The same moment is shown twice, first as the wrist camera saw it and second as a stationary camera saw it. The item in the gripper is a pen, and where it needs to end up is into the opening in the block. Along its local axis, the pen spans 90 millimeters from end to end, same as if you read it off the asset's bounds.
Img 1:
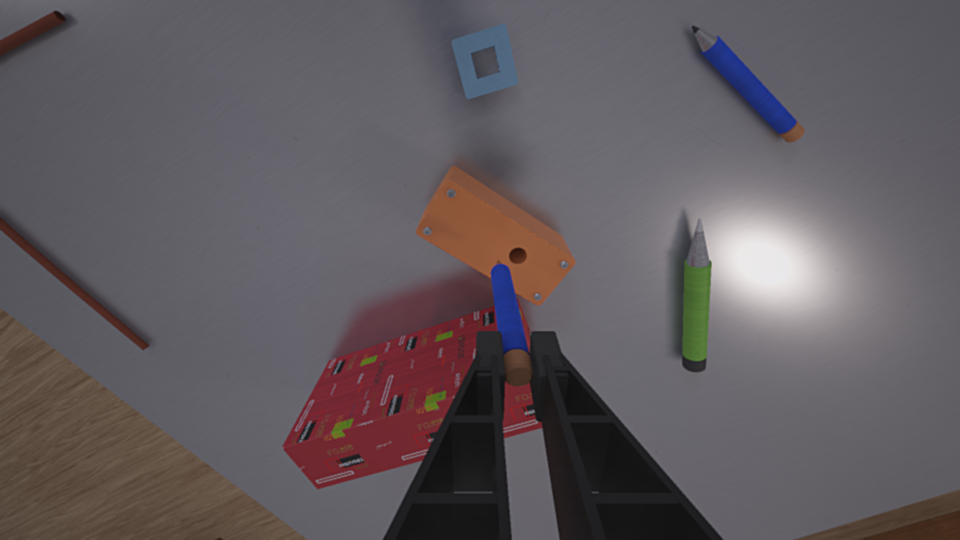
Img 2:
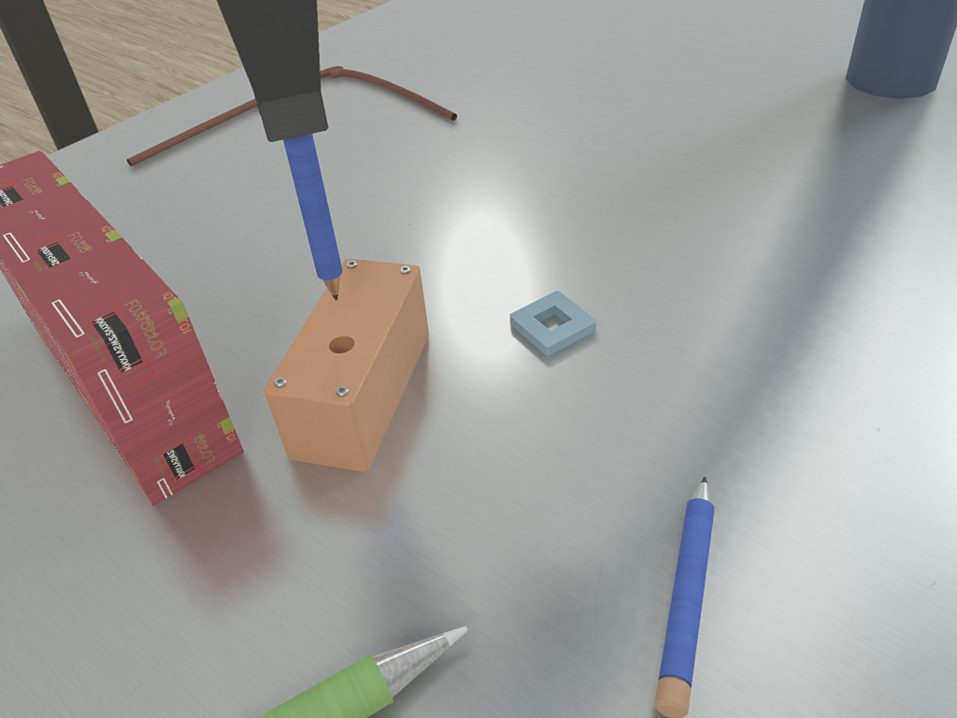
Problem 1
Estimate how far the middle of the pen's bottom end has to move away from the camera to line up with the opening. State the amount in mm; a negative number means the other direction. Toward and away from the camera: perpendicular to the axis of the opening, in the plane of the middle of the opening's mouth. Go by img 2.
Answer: -11.6
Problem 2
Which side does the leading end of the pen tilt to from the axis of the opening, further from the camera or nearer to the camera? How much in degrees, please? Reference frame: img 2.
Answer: 2° further
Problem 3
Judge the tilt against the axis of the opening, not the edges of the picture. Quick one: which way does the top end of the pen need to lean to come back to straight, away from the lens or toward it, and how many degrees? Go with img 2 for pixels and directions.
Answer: Away from the lens, 2°
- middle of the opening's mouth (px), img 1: (517, 255)
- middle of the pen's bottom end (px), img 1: (498, 261)
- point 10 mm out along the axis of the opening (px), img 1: (519, 263)
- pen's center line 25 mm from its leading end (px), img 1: (502, 283)
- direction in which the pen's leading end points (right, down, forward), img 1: [-0.03, -0.43, 0.90]
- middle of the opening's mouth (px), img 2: (341, 344)
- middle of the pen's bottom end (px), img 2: (336, 299)
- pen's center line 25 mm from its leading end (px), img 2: (324, 248)
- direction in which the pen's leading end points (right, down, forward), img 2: [0.05, 0.71, 0.70]
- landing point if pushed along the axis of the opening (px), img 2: (342, 325)
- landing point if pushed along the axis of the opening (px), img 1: (497, 251)
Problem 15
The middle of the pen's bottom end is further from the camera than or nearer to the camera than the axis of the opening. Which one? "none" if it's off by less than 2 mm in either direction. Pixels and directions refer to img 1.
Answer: nearer
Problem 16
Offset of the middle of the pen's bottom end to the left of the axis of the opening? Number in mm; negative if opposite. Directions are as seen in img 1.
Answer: 10.8
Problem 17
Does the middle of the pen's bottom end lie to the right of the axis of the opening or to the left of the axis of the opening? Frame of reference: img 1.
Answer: left
